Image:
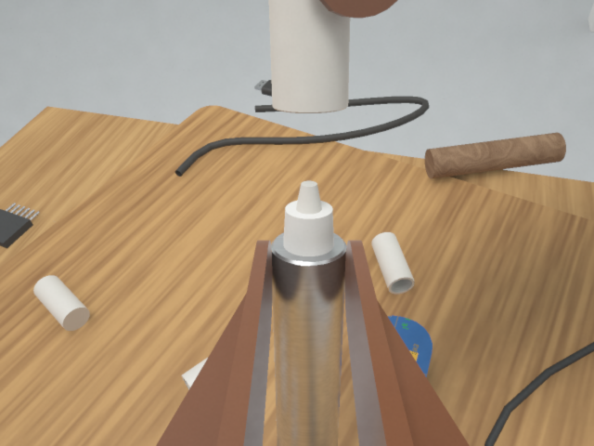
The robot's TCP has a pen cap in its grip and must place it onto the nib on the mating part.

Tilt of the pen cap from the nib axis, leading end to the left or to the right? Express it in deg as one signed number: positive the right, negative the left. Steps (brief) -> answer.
Leading end at (310, 106)
20 mm back along its center line: (309, 9)
If it were straight, that would be at (311, 10)
The difference has a component of 1.3 px to the left
At about 4.8 px/mm, that's 1.3 / 4.8 = 0.3 mm
Its tail end leans asin(0.3 / 20) = 1° that way, so its leading end points to the right
Answer: 1
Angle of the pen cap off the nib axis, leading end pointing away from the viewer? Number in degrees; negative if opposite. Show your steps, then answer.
If it were straight, the pen cap would be seen about 77° from end-on
It's seen about 80° from end-on
Its tail end leans 80 - 77 = 3° away from the viewer, so its leading end points toward the viewer
Answer: -3
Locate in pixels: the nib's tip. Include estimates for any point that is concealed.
(309, 183)
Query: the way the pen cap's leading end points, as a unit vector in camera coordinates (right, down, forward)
[0.01, 0.92, 0.39]
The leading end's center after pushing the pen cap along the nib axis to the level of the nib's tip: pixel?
(309, 183)
